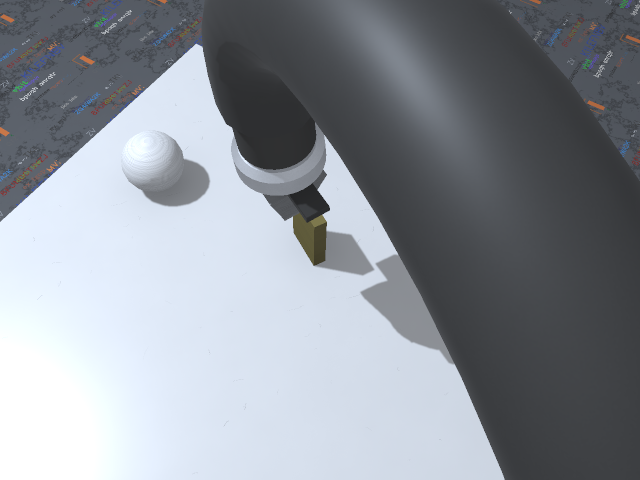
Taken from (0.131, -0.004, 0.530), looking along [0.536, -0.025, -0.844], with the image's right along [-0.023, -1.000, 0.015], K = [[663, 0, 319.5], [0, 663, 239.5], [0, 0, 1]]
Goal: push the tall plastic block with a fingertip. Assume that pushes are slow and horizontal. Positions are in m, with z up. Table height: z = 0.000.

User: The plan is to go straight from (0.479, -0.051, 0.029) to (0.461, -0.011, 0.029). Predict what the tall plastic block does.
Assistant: It starts to tip over.
